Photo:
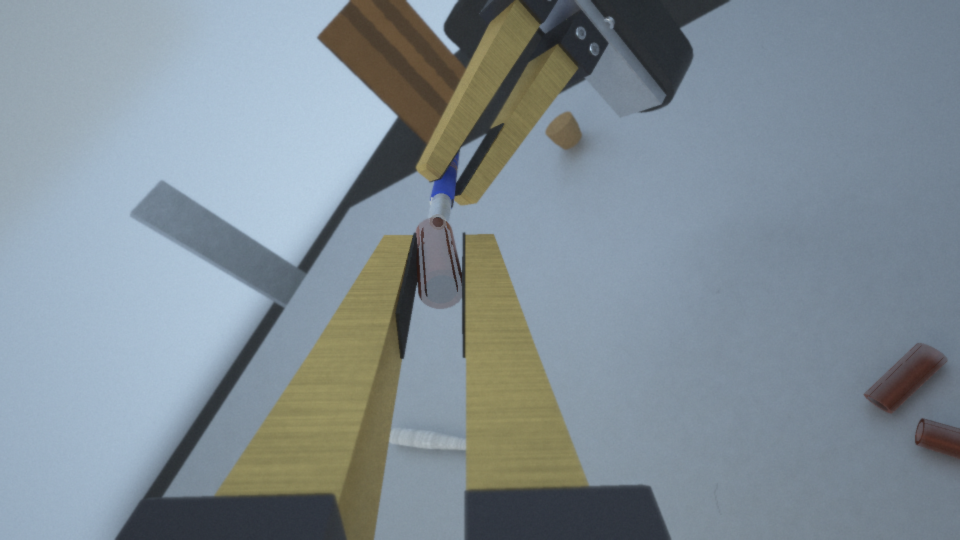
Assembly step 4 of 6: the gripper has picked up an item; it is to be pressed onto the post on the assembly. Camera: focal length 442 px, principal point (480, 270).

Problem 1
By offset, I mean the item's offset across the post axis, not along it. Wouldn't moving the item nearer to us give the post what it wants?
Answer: No
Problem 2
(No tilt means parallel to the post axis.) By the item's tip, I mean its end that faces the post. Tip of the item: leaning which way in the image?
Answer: Left
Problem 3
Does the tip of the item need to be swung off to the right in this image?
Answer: Yes.
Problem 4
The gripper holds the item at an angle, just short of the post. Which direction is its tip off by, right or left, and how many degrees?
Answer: Left, 8 degrees
